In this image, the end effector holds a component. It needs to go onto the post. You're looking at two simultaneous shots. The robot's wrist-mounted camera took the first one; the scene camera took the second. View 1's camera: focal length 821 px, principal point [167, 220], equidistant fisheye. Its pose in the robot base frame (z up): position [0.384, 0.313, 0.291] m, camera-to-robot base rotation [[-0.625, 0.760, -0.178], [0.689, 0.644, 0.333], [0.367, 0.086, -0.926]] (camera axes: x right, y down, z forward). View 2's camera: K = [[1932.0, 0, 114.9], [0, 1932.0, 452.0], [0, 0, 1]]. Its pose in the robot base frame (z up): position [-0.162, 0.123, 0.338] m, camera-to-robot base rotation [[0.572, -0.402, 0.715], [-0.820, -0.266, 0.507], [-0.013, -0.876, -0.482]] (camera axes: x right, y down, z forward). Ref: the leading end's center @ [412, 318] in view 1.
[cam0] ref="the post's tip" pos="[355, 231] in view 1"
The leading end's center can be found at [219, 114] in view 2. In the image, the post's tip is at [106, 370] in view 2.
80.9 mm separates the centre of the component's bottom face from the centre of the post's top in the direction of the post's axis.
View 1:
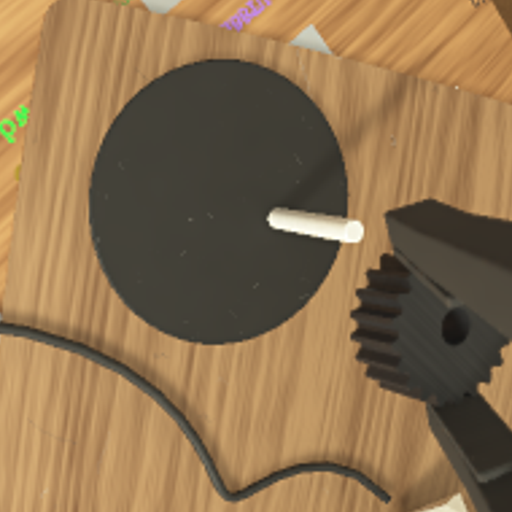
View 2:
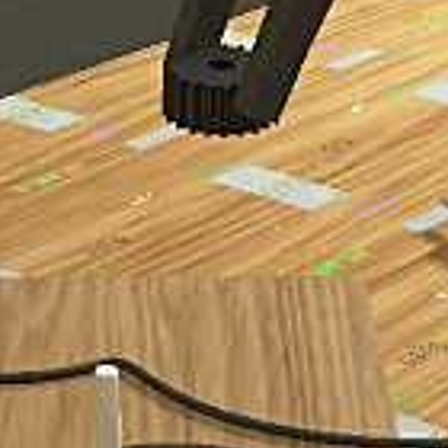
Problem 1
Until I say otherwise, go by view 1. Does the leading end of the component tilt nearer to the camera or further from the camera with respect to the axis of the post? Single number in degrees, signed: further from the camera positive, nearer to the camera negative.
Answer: 2
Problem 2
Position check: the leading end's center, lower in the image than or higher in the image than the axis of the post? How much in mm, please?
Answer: lower, 20.4 mm
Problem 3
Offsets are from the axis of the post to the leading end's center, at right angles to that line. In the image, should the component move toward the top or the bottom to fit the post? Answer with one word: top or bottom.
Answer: top
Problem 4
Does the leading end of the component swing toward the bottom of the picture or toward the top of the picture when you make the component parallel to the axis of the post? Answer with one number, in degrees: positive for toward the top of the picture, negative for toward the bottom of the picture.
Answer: 4
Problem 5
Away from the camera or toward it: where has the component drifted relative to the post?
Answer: Toward it
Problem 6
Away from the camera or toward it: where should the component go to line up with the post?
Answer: Away from it
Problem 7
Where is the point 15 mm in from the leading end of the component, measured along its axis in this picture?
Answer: [452, 326]
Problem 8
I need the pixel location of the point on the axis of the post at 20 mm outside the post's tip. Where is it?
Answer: [389, 237]
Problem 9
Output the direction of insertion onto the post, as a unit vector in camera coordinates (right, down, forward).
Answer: [-0.37, -0.09, 0.93]
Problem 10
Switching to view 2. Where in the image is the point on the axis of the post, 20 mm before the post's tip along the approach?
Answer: [105, 314]
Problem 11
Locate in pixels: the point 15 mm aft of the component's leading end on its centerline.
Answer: [221, 68]
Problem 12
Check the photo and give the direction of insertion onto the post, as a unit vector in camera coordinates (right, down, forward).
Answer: [0.01, 0.88, 0.48]
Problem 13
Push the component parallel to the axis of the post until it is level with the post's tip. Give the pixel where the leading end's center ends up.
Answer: [216, 347]
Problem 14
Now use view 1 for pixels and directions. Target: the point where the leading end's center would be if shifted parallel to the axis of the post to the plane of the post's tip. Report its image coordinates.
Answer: [256, 271]
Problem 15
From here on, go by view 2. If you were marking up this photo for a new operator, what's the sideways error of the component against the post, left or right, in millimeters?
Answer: Right, 36.3 mm
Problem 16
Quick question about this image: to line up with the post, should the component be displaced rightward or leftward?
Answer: It should be displaced leftward.
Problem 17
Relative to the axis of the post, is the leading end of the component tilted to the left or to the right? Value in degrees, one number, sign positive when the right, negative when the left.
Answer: -2
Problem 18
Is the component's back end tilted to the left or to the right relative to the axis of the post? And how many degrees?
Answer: right, 2°
